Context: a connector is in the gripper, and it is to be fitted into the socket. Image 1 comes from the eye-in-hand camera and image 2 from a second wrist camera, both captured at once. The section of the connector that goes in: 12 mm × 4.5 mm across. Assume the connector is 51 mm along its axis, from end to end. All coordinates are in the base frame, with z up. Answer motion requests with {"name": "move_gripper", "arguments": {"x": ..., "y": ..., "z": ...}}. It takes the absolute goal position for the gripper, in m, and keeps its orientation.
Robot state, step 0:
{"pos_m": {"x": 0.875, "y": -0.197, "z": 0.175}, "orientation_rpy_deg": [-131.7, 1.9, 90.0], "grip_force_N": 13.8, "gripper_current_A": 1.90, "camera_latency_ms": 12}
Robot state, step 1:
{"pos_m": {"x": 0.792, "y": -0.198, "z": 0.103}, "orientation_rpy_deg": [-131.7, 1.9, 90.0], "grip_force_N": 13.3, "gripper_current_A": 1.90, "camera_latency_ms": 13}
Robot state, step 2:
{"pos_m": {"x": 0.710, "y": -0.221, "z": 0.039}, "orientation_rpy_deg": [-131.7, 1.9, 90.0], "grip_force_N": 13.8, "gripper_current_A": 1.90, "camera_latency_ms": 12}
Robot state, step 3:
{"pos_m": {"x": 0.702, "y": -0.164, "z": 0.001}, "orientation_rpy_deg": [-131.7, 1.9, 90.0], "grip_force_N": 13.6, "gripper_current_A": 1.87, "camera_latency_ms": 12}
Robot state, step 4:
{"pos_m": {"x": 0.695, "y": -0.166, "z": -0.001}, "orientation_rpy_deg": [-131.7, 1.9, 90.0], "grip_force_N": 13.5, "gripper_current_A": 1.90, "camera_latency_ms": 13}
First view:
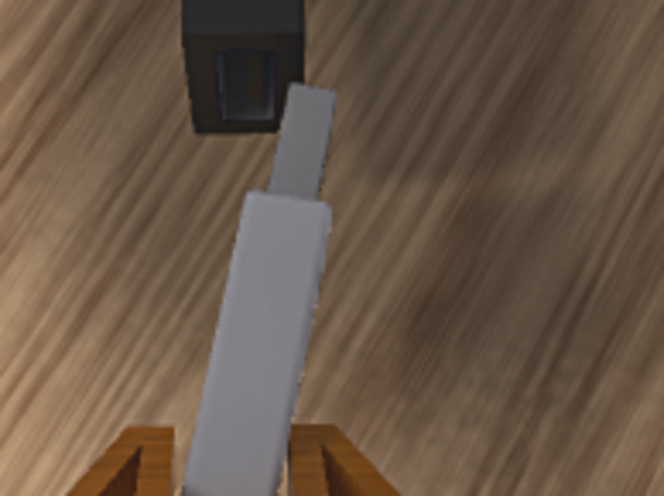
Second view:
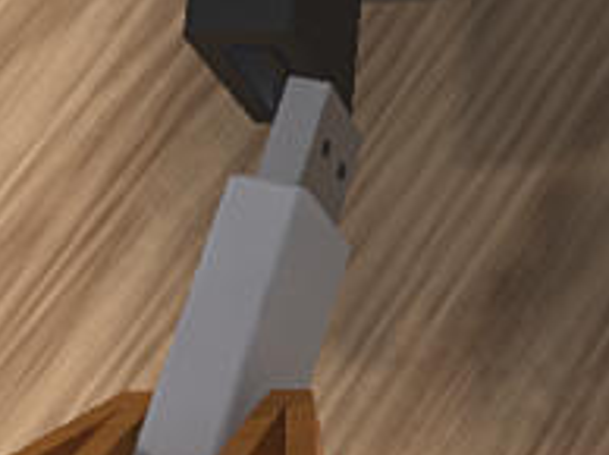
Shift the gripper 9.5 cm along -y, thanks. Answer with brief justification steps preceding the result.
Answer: Now at {"x": 0.695, "y": -0.166, "z": -0.001}
Move by {"x": 0.000, "y": -0.095, "z": 0.000}
x: 0.695 + 0.000 = 0.695
y: -0.166 - 0.095 = -0.261
z: -0.001 + 0.000 = -0.001
Final answer: {"name": "move_gripper", "arguments": {"x": 0.695, "y": -0.261, "z": -0.001}}
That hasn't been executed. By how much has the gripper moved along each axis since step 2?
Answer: {"x": -0.015, "y": 0.055, "z": -0.040}
